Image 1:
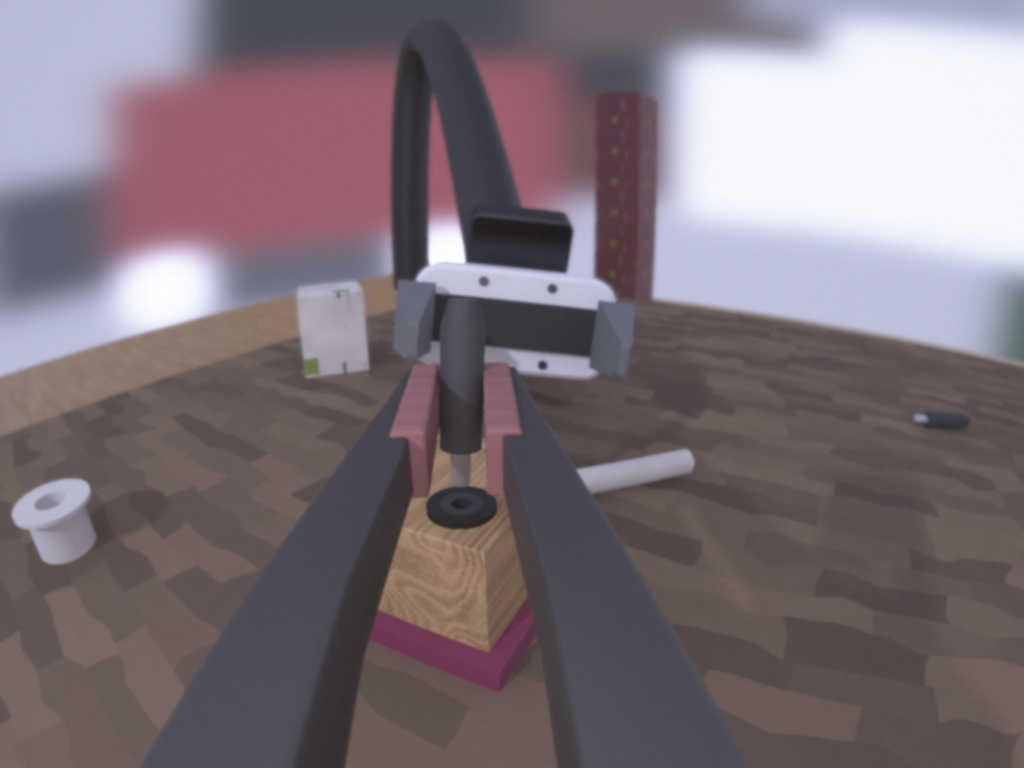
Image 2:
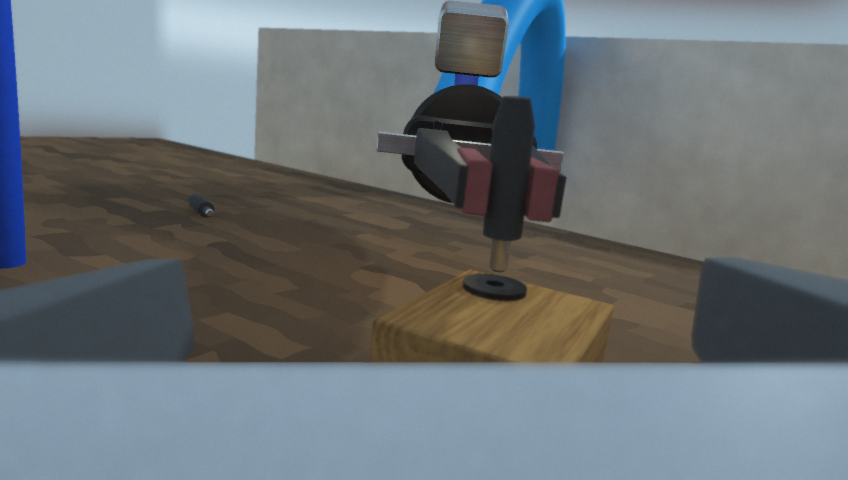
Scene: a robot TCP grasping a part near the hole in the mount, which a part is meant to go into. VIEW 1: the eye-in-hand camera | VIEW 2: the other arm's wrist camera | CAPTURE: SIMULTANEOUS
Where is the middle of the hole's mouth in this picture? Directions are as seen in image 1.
[461, 503]
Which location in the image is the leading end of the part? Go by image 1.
[460, 485]
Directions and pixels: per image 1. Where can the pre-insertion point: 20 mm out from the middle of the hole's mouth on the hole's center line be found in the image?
[457, 437]
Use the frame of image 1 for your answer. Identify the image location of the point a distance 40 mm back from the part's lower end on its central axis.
[462, 337]
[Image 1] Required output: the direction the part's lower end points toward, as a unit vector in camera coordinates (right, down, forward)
[-0.04, 0.97, 0.24]
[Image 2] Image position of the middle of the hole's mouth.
[495, 283]
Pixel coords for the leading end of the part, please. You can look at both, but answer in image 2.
[498, 269]
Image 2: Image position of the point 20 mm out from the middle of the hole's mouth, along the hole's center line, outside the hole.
[504, 218]
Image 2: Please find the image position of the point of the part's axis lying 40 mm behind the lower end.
[513, 133]
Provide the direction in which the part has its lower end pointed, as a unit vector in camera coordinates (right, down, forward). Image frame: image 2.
[-0.06, 0.94, 0.34]
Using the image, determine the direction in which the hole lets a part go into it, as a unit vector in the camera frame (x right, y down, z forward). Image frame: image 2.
[-0.11, 0.96, 0.25]
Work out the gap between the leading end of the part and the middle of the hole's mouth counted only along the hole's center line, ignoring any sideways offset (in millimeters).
4.9 mm
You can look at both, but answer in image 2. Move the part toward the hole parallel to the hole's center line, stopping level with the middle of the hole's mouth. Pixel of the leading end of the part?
[496, 285]
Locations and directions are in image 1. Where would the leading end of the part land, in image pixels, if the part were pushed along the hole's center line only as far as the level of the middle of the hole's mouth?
[461, 500]
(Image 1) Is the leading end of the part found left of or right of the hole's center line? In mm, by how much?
0.0 mm
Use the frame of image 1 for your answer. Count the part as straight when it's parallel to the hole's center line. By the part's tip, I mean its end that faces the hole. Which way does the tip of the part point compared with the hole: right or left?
Left
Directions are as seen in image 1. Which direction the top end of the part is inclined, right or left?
It is inclined to the right.
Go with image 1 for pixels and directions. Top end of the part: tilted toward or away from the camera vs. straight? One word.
away
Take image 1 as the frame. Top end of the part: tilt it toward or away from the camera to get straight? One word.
toward
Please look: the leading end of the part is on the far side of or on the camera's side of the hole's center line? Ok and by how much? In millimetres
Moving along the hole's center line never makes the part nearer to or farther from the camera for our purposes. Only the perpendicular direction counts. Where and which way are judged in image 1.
far side, 1.6 mm
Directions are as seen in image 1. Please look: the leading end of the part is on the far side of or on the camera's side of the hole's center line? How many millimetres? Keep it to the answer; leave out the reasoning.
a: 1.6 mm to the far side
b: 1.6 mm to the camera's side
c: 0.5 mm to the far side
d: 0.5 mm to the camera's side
a
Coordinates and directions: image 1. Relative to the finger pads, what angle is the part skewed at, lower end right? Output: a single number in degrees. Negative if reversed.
-3
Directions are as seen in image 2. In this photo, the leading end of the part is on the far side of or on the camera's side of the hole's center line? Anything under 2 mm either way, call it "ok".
ok
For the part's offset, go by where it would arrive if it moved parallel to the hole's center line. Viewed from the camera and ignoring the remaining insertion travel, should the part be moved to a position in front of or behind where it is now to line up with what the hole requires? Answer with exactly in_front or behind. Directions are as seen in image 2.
behind
